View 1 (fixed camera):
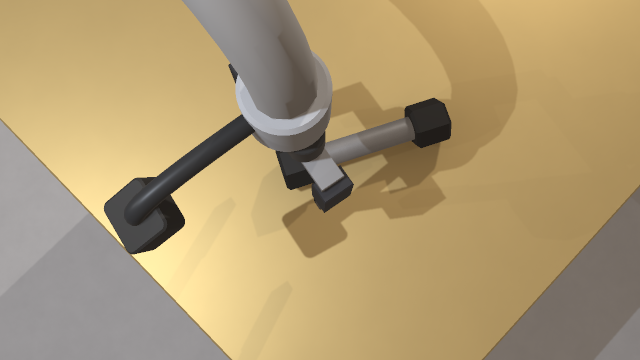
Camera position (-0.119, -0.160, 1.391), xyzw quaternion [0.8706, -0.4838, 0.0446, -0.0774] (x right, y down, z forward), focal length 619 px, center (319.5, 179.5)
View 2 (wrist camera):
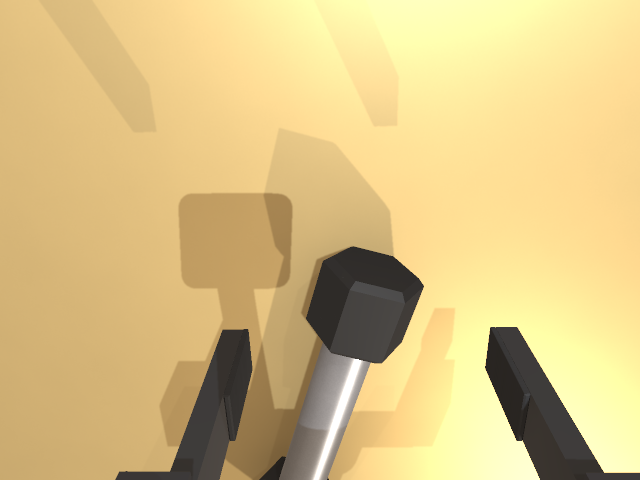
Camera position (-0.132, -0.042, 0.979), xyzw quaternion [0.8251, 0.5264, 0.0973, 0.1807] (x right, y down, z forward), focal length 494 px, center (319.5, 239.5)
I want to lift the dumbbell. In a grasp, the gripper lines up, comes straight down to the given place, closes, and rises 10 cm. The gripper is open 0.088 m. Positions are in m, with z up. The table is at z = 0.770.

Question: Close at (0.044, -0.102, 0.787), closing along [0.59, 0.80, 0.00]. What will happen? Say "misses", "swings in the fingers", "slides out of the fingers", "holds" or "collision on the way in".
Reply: holds
